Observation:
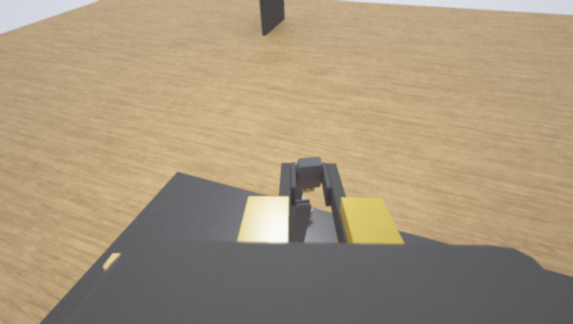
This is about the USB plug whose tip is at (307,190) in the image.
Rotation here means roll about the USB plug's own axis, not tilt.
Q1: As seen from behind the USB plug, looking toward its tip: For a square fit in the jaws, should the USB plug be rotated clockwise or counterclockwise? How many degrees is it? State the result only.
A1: Clockwise, 7 deg
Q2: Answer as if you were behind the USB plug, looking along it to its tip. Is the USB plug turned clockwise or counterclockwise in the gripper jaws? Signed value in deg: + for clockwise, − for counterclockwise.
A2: -7
